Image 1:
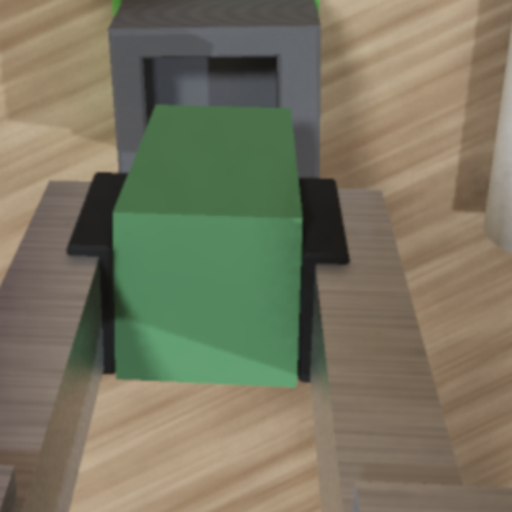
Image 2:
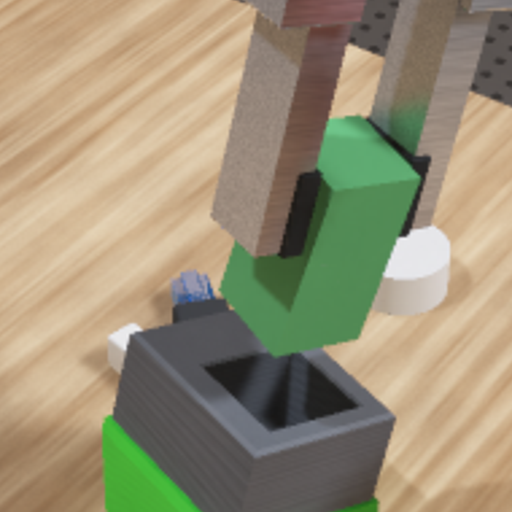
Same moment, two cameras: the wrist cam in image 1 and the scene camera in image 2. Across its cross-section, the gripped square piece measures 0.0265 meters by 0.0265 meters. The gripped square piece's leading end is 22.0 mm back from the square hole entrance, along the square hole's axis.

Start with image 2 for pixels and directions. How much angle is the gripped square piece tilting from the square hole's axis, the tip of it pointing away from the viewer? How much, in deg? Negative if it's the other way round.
4.2
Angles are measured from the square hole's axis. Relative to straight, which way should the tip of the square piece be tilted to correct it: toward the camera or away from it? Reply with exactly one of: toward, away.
toward
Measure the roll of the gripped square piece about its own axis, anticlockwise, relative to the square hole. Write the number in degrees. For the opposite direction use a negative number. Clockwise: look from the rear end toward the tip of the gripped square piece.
-2.2
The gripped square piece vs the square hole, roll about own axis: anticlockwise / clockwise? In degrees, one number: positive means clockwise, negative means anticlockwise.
2.2
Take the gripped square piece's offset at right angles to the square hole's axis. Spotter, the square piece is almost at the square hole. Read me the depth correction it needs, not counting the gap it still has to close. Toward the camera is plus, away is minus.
-1.5 mm
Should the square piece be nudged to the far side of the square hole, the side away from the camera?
Yes
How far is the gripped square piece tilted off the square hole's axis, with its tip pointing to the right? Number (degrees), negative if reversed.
-4.4
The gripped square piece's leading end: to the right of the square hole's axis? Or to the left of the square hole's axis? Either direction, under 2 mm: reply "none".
left
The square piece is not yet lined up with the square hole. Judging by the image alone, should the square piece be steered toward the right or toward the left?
Toward the right
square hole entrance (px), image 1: [212, 120]
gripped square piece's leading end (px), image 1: [222, 169]
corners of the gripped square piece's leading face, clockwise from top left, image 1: [155, 104], [290, 108], [286, 233], [156, 228]
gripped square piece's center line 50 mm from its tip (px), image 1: [206, 297]
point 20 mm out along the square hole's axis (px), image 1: [207, 161]
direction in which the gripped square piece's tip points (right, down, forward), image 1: [0.06, -0.22, 0.97]
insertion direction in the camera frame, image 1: [0.05, -0.32, 0.95]
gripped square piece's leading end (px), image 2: [288, 315]
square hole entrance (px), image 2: [282, 385]
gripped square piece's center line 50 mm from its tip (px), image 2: [346, 155]
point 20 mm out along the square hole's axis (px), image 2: [298, 321]
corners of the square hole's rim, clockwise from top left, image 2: [203, 365], [293, 343], [360, 405], [270, 430]
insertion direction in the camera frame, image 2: [-0.26, 0.84, 0.47]
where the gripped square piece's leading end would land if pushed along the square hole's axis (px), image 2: [270, 385]
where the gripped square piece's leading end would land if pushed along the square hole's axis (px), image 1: [225, 124]
